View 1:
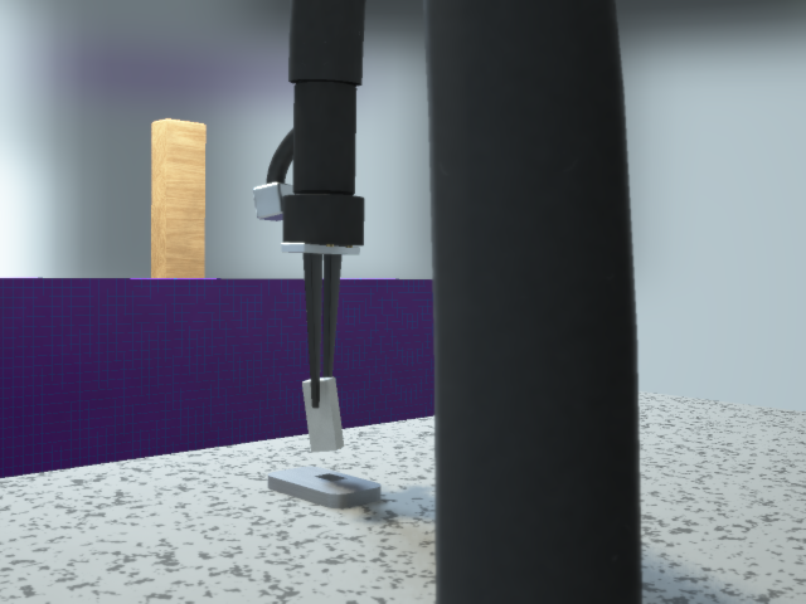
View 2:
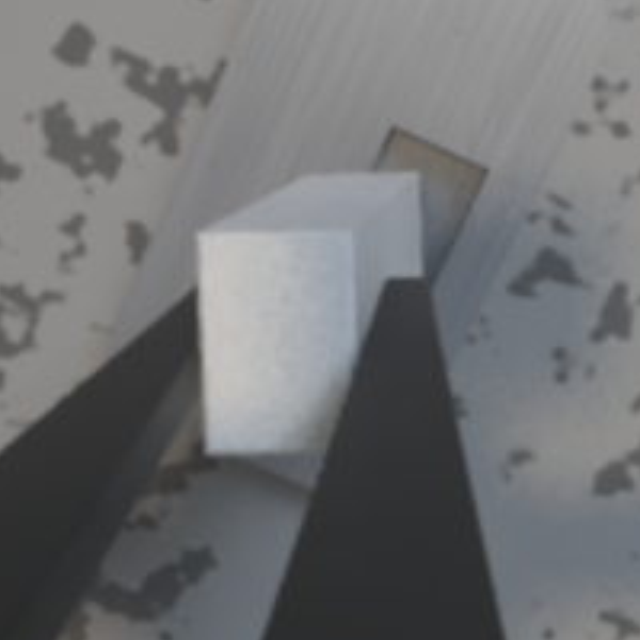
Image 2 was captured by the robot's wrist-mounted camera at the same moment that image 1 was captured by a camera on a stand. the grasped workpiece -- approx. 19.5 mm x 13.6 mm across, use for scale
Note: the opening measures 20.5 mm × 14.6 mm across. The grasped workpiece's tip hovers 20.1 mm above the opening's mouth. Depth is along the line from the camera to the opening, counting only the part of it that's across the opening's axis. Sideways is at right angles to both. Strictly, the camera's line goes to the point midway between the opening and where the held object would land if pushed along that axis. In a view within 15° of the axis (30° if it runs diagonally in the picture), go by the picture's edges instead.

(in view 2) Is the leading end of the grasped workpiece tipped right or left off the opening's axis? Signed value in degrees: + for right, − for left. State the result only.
5

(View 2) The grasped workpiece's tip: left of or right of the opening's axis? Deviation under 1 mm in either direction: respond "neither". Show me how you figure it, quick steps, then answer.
Leading end at [366, 252], opening at [409, 213]
Gap along the axis ≈ 20.1 mm
Pushed straight in, it lands at [384, 207]
Its miss has a component of 26.0 px left
Scale that way ≈ 7.33 px/mm
Offset = 26.0 / 7.33 = 3.5 mm
So: Left

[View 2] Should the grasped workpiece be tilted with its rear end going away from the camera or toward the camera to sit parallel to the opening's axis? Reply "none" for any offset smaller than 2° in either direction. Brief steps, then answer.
If it were straight, the grasped workpiece would be seen about 19° from end-on
It's seen about 13° from end-on
Its rear end leans 19 - 13 = 6° toward the camera, so its leading end points away from the camera
So: Away

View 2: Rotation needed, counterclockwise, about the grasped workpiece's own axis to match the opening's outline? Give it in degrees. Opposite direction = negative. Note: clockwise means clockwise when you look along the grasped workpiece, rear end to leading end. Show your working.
Across its leading end, its midline runs from [363, 177] to [368, 326]
Matched to the opening, that would run from [398, 184] to [334, 318]
So it's rolled about 27° counterclockwise
So: -27
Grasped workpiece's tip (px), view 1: [327, 449]
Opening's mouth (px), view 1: [330, 477]
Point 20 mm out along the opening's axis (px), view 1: [331, 449]
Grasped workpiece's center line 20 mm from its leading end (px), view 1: [324, 421]
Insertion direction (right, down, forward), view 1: [-0.02, 1.00, 0.04]
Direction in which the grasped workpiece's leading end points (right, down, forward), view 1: [0.13, 0.99, 0.02]
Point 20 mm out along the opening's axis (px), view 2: [395, 257]
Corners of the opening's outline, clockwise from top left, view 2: [391, 124], [490, 169], [427, 299], [330, 256]
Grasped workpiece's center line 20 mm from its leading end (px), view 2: [337, 281]
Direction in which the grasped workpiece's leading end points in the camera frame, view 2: [0.03, -0.05, 1.00]
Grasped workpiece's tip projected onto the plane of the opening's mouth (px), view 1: [327, 478]

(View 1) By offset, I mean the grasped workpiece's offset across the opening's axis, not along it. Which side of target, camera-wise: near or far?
Near.

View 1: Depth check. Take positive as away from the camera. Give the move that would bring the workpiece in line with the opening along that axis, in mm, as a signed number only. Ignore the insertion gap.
+2.8

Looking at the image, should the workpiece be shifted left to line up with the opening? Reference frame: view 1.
No

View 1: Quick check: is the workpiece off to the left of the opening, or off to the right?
It's off to the left.
